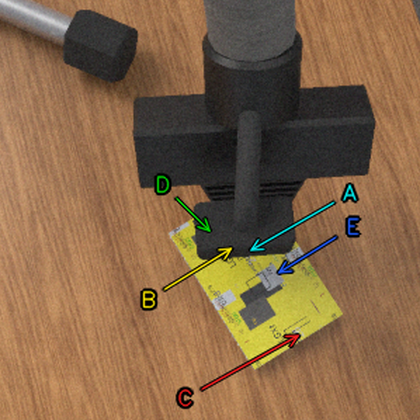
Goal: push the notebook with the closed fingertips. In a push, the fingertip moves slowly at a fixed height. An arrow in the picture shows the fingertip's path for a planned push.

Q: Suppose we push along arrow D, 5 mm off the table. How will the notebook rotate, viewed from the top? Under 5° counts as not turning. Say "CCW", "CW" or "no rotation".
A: no rotation
